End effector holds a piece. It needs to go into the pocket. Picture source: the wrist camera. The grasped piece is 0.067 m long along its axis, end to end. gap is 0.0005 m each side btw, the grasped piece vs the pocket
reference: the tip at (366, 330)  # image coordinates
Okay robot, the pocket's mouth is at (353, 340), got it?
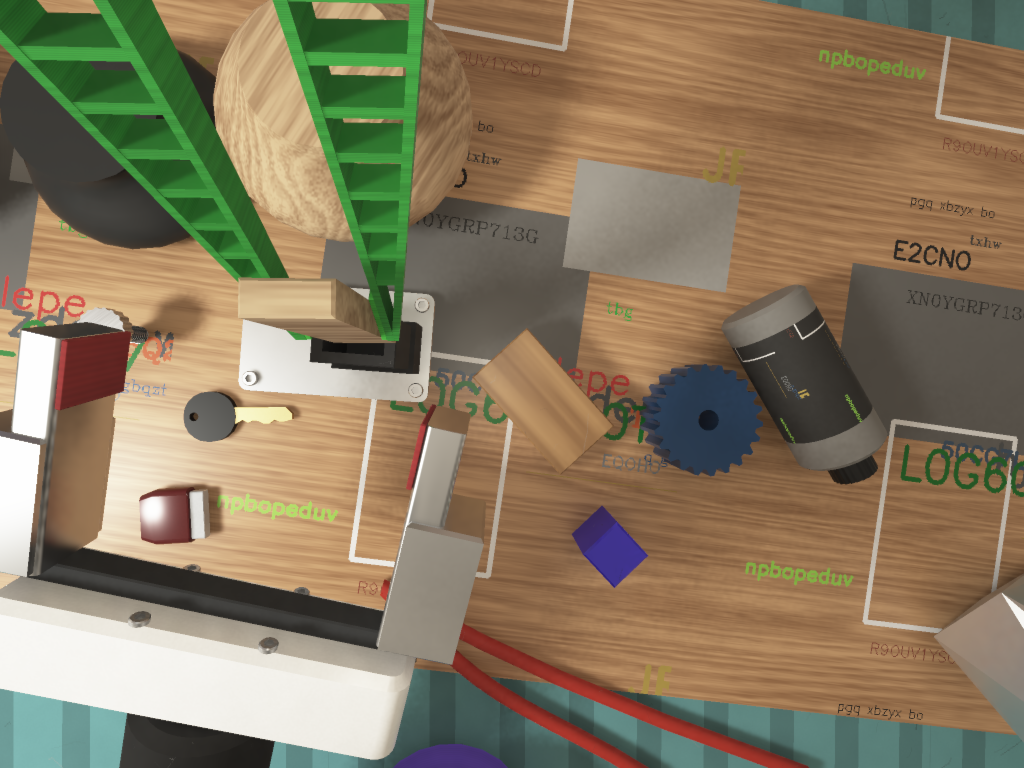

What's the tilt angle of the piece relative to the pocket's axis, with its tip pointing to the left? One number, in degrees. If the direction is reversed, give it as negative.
-2
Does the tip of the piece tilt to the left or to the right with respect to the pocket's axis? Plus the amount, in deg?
right, 2°
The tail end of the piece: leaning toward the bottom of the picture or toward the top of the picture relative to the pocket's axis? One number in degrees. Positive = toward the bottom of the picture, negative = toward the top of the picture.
-1
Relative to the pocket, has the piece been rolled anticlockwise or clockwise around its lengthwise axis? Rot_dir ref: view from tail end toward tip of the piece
anticlockwise
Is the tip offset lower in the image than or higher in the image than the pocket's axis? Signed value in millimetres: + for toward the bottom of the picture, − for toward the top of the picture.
-2.7
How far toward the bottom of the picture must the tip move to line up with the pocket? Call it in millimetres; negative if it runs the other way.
+2.7
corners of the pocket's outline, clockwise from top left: (324, 324), (385, 328), (383, 355), (322, 351)
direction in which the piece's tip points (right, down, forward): [-0.02, 0.02, 1.00]
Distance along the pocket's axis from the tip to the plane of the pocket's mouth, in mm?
Can't tell exactly when looking along the axis: roughly 7 to 27 mm. A side view would settle it.
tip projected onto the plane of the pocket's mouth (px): (371, 332)
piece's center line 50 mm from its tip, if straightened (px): (320, 313)
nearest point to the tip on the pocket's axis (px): (347, 338)
